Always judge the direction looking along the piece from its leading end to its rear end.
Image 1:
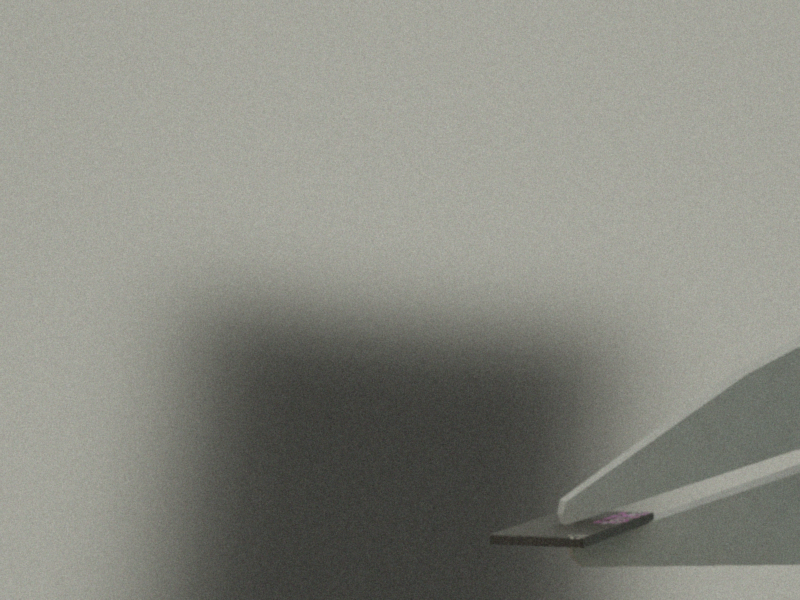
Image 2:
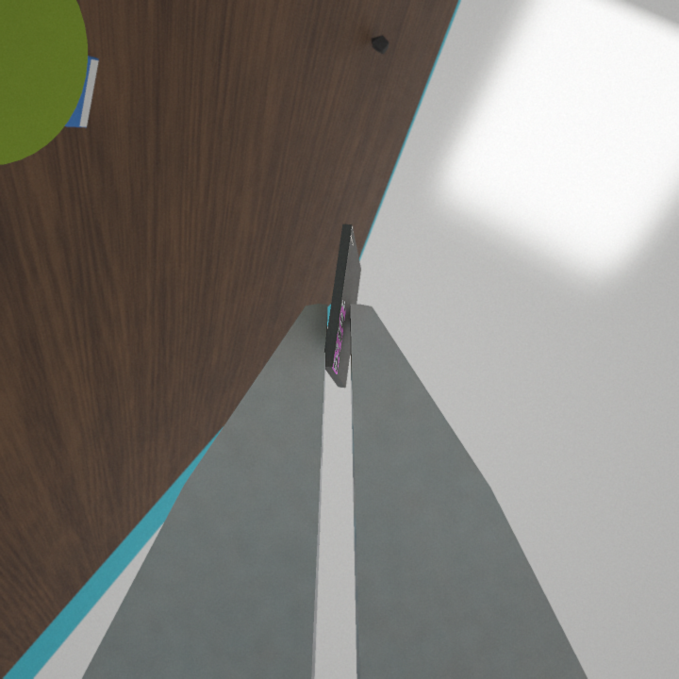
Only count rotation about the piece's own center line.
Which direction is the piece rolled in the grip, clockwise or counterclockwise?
Clockwise

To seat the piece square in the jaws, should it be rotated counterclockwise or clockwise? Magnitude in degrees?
Counterclockwise, 7°
